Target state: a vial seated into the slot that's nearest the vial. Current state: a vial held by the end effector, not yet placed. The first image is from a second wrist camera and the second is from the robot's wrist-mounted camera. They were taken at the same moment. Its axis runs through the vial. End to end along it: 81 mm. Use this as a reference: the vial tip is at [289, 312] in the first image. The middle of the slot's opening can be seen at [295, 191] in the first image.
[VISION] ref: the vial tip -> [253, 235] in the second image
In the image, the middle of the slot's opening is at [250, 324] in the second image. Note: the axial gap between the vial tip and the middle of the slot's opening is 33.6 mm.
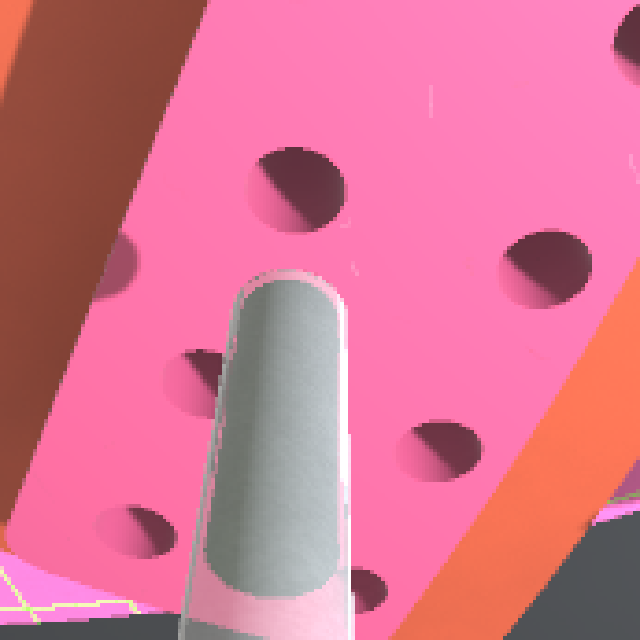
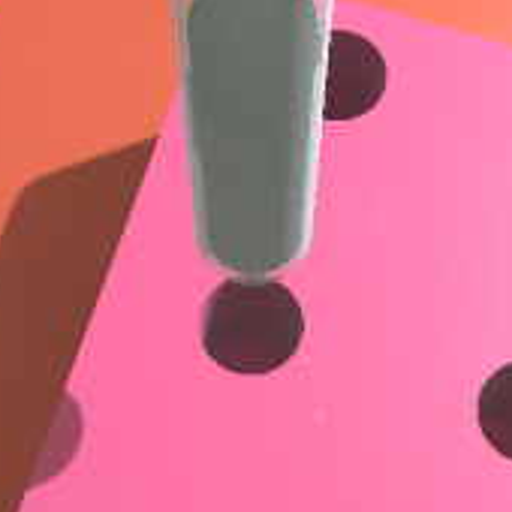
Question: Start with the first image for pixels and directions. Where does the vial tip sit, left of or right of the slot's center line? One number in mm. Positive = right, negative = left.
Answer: +0.6
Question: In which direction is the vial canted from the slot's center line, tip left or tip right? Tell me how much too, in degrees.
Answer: 0 degrees
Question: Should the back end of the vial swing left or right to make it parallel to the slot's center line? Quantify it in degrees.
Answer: 0 degrees
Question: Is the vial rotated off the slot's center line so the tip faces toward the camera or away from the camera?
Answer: away
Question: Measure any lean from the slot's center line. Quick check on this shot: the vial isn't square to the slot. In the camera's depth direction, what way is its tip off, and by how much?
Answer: Away from the camera, 4°
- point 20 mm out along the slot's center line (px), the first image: [289, 260]
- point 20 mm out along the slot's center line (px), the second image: [249, 278]
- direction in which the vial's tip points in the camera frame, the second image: [0.01, 0.31, 0.95]
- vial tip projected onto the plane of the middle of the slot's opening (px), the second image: [255, 319]
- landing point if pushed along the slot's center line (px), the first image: [299, 187]
